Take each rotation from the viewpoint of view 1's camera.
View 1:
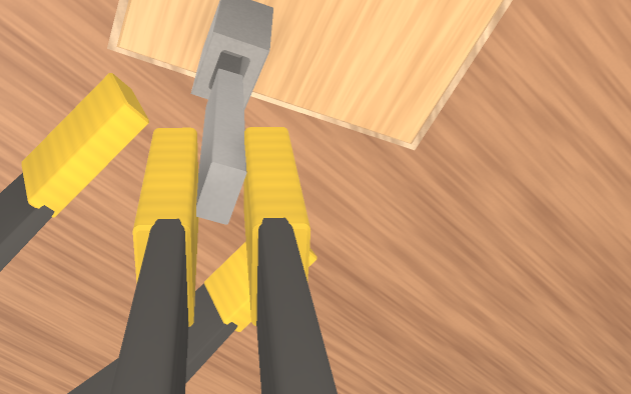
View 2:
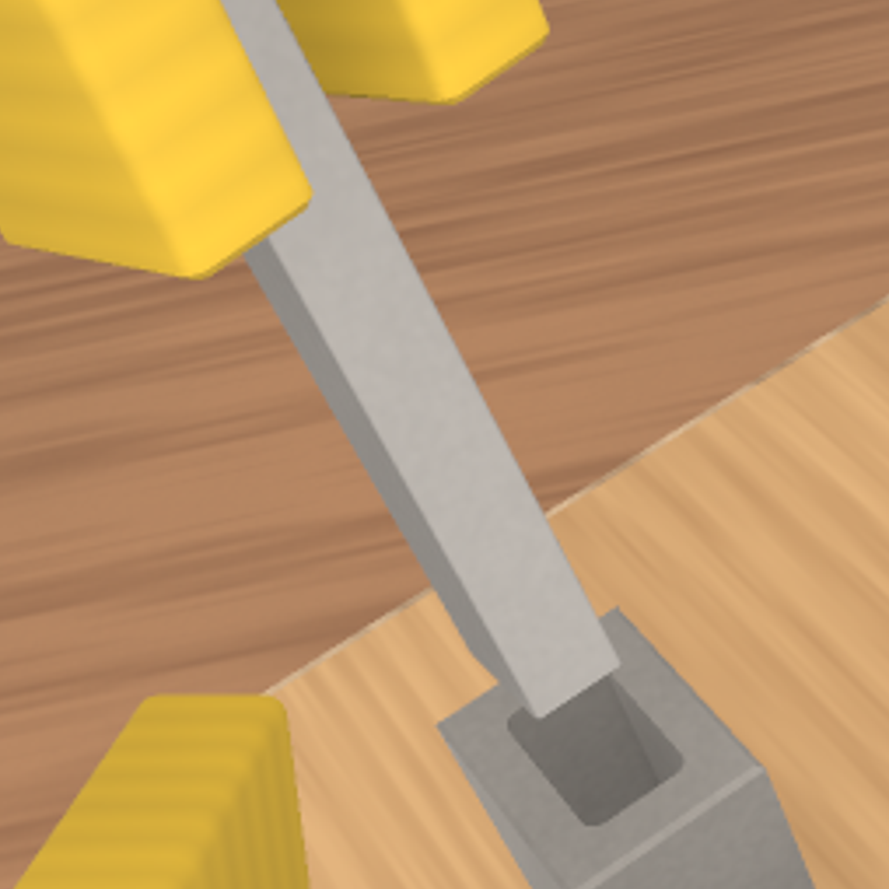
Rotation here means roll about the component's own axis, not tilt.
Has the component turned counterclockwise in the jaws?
No
